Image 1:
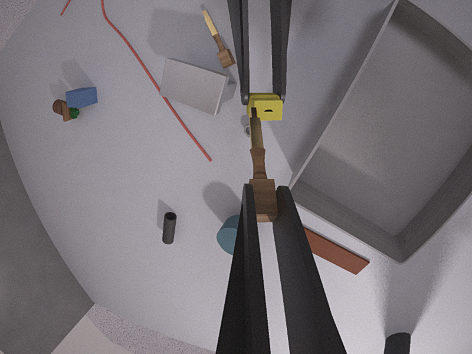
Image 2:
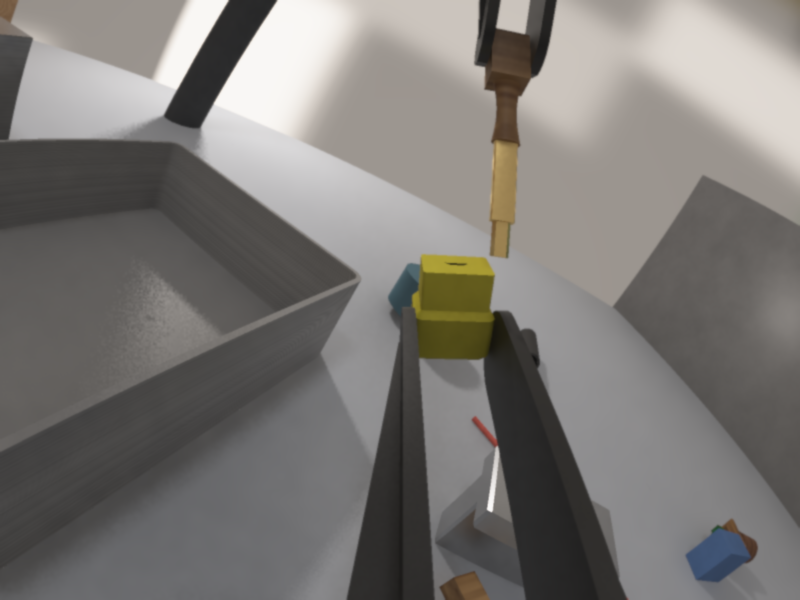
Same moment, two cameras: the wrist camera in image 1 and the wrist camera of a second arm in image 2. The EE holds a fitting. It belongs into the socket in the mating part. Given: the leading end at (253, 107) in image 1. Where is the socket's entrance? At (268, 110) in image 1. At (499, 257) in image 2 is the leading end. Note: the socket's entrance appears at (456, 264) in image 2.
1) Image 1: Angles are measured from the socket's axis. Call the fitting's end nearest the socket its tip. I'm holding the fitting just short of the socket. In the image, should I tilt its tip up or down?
Down

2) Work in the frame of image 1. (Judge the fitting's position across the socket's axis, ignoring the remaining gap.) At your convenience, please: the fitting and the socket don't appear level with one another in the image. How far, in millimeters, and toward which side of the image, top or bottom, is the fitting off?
Toward the top, 2.5 mm

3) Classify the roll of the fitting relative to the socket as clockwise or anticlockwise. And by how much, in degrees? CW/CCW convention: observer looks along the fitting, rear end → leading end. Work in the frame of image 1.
Can't tell exactly from this view: probably between 16.0° clockwise and 15.0° anticlockwise. I'd look again from closer, or from another side.

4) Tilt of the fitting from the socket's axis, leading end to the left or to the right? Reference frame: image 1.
Right
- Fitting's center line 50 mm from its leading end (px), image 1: (260, 184)
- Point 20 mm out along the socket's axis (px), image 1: (277, 119)
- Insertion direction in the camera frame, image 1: [-0.11, -0.46, 0.88]
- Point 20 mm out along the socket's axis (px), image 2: (464, 183)
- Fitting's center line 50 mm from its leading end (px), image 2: (507, 83)
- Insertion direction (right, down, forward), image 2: [-0.05, 0.90, 0.44]
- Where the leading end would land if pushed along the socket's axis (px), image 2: (497, 270)
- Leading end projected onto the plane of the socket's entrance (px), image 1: (252, 106)
